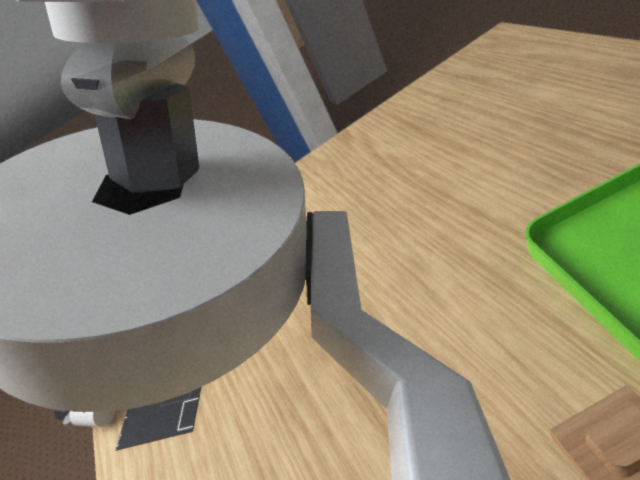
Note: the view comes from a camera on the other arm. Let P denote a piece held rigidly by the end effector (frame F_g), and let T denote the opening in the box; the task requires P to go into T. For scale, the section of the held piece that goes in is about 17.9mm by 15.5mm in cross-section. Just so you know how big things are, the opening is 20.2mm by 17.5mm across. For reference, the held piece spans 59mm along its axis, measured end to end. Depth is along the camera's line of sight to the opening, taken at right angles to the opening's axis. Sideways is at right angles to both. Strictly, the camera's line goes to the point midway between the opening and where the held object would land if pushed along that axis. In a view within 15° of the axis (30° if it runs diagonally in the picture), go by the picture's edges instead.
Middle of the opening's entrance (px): (141, 186)
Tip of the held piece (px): (156, 175)
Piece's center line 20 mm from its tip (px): (138, 76)
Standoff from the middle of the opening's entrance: 1 mm
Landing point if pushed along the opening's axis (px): (157, 181)
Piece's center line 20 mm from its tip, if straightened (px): (130, 81)
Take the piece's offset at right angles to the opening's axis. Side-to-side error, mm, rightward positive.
3 mm
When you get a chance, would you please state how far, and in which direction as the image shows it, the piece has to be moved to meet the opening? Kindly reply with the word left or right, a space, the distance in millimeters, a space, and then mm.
left 3 mm
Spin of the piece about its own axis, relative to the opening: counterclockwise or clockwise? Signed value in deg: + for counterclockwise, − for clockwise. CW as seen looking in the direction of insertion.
-16
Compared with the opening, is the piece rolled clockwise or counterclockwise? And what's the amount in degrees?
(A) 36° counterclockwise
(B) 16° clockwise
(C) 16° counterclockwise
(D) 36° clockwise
B
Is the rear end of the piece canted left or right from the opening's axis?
Right
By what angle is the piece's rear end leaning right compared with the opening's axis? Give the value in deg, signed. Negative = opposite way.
5
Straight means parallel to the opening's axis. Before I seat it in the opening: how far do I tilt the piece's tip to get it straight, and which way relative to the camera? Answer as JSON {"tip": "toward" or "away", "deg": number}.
{"tip": "away", "deg": 7}
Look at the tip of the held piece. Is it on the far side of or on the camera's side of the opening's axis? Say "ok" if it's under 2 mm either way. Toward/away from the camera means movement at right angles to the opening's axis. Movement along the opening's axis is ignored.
ok
